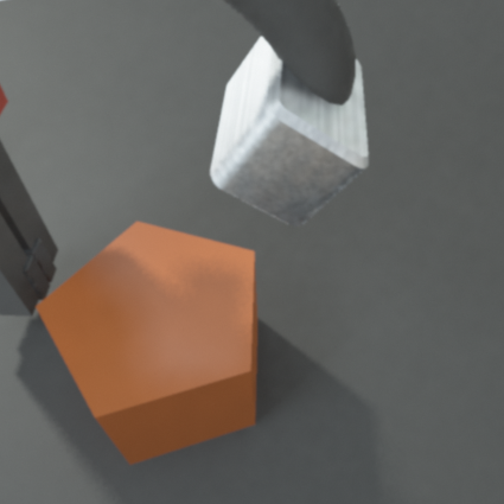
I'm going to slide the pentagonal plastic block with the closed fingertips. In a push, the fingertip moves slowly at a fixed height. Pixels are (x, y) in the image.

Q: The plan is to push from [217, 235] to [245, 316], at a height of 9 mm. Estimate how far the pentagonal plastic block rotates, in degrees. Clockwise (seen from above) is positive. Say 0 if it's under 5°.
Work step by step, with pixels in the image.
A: In the image, it goes mostly down.
The center of mass is at [167, 339]. Projected to the push's height, it's at [172, 355].
The push's line passes right of the center of mass.
Pushing down, right of the center of mass, turns it clockwise.
Answer: 25
